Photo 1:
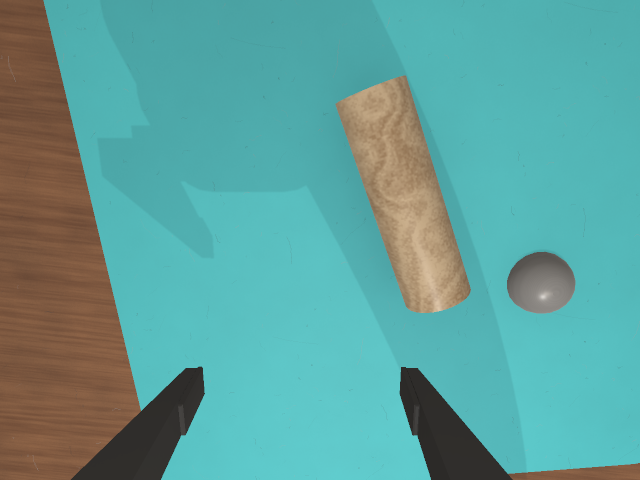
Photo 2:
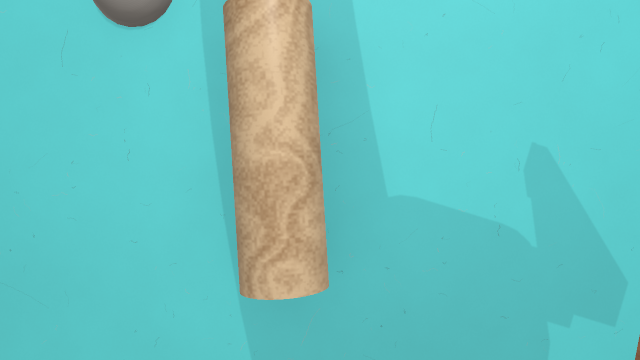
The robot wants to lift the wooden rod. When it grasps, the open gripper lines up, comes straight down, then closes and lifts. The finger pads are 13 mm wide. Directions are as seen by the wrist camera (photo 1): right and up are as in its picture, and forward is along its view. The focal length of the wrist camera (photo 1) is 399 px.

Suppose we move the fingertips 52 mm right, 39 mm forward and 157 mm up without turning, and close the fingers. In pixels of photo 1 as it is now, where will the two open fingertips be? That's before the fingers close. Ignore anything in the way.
(327, 49) and (486, 49)

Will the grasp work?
No.

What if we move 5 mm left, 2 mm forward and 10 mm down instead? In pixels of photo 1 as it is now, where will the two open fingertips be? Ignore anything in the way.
(194, 401) and (388, 401)

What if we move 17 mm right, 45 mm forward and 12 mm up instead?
(260, 328) and (415, 328)

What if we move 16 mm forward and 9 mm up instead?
(214, 348) and (392, 348)

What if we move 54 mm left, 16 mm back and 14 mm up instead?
(48, 357) and (265, 357)

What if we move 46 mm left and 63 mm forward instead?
(155, 341) and (297, 341)

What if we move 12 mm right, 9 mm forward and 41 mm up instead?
(237, 279) and (423, 279)

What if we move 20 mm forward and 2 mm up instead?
(216, 360) and (391, 360)
